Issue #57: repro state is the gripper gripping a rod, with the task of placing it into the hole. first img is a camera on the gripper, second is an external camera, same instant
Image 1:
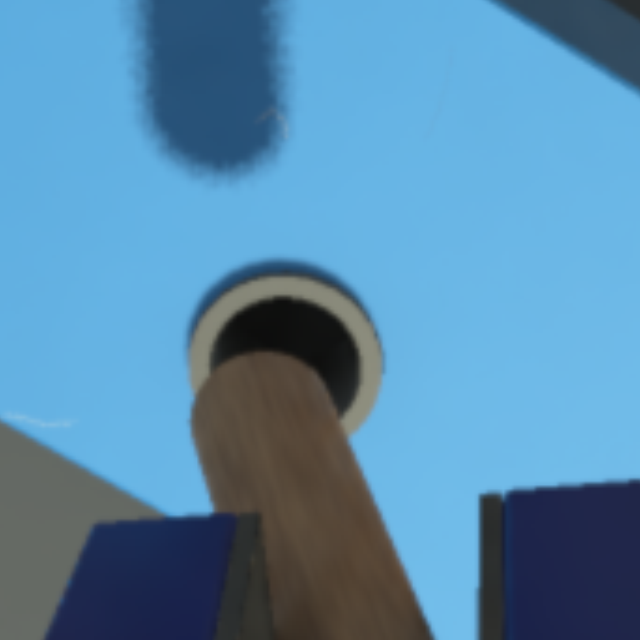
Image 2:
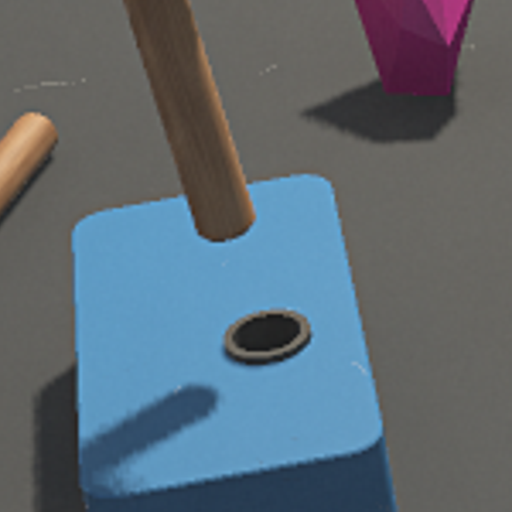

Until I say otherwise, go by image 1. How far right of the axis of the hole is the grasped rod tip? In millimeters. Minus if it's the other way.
-1.1

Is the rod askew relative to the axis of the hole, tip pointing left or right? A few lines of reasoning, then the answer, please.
Tip at (259, 414)
30 mm back along its center line: (320, 579)
If it were straight, that would be at (226, 594)
The difference has a component of 90.3 px right
At about 18.46 px/mm, that's 90.3 / 18.46 = 4.9 mm
Its back end leans asin(4.9 / 30) = 9° that way, so its tip points left
So: Left

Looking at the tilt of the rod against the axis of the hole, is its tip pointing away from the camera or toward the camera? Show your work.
Tip at (259, 414)
30 mm back along its center line: (320, 579)
If it were straight, that would be at (226, 594)
The difference has a component of 27.0 px toward the camera
At about 16.98 px/mm, that's 27.0 / 16.98 = 1.6 mm
Its back end leans asin(1.6 / 30) = 3° that way, so its tip points away from the camera
So: Away

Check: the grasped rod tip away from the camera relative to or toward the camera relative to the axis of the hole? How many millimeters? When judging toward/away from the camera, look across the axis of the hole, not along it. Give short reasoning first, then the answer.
Image 1: tip at (259, 414), hole at (285, 368)
Image 2: tip at (229, 232), hole at (266, 333)
Let g be the gap along the axis, d the offset away from image 1's camera, and s the offset to the right in image 1
s ≈ -1.1 mm
In image 1 it looks 3.1 mm out along the axis: 0.32 g + 0.95 d + 0.01 s = 3.1
In image 2 it looks 15.3 mm out along the axis: 0.85 g + 0.18 d + 0.49 s = 15.3
Solving: g = 19.3 mm, d = -3.2 mm
So: Toward, 3.2 mm
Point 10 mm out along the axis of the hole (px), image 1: (277, 416)
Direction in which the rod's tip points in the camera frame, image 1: [-0.25, -0.32, 0.92]
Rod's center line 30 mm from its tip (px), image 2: (169, 43)
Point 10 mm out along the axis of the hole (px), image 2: (255, 275)
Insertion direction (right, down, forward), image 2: [0.16, 0.89, 0.42]
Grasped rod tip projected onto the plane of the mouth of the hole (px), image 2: (251, 343)
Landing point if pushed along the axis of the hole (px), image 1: (277, 322)
